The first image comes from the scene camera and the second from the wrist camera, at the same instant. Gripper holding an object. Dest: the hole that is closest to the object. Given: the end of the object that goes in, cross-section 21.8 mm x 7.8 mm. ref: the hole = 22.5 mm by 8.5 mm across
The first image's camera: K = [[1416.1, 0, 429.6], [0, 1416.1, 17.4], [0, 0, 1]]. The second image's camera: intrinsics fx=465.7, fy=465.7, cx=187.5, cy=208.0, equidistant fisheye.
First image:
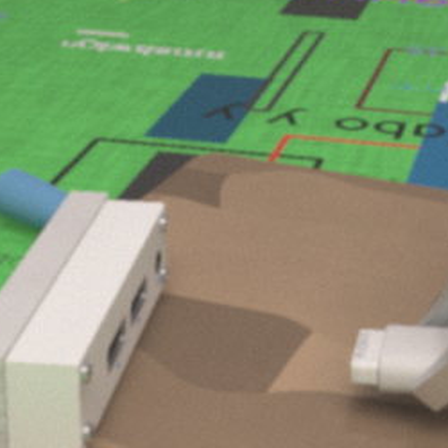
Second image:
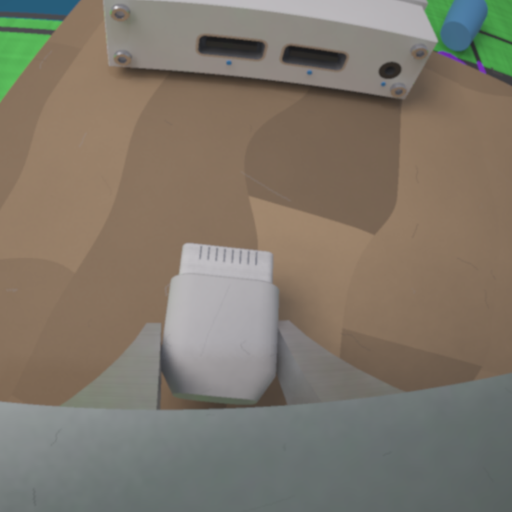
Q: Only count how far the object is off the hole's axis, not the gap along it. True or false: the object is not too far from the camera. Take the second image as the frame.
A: True

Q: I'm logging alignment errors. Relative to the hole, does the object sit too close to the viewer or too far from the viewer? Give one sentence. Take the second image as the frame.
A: It sits too close to the viewer.

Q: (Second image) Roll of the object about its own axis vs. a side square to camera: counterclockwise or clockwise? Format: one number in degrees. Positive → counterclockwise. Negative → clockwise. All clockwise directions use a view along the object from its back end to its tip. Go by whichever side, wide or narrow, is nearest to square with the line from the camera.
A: -4.2

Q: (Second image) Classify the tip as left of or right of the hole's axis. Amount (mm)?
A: left, 0.5 mm

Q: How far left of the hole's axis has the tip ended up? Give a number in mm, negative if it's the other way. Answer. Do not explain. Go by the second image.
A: +0.5

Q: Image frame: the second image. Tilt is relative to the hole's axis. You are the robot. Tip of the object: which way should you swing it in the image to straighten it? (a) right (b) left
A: b

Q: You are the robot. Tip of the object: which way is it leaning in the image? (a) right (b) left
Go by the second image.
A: a

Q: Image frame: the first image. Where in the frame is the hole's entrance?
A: (116, 344)

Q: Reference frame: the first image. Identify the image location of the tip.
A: (356, 356)

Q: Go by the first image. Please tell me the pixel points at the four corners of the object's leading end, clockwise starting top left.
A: (360, 327), (360, 348), (351, 386), (350, 363)

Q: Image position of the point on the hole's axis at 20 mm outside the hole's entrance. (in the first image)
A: (179, 348)

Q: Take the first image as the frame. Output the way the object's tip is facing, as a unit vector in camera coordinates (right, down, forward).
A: [-1.00, -0.04, 0.09]

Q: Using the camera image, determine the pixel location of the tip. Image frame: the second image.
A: (227, 254)

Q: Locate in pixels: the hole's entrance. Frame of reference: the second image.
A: (231, 47)

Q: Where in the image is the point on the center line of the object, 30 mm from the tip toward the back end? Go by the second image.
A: (216, 376)

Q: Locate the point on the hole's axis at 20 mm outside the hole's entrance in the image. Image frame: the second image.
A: (231, 89)

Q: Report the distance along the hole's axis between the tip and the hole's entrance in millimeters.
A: 76.1 mm

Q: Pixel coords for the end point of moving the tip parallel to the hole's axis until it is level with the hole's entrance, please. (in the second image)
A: (229, 44)

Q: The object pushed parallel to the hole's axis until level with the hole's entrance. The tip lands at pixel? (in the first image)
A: (116, 342)
